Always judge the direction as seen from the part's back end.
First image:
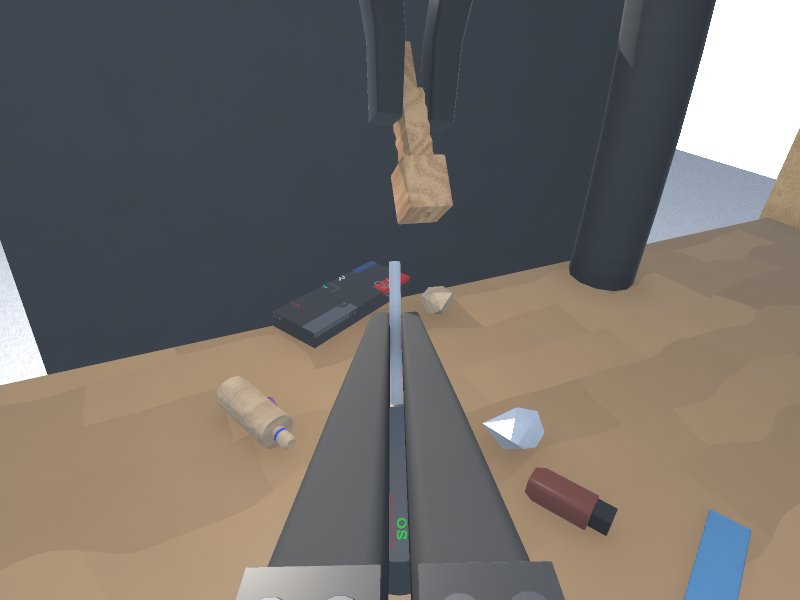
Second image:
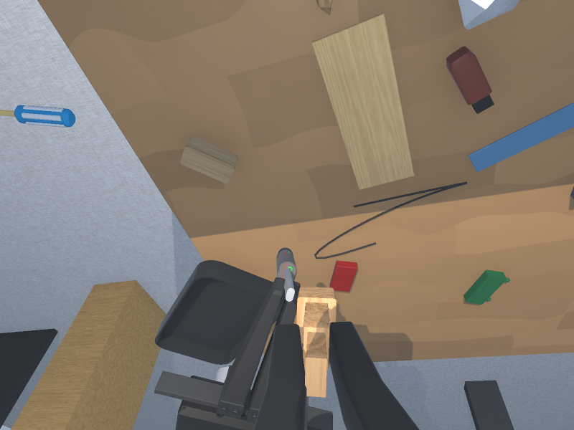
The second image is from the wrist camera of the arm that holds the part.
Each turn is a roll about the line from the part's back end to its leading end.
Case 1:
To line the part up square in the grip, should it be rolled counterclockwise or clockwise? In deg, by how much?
3.6° counterclockwise
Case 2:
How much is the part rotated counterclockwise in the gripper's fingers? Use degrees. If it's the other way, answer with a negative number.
-3.6
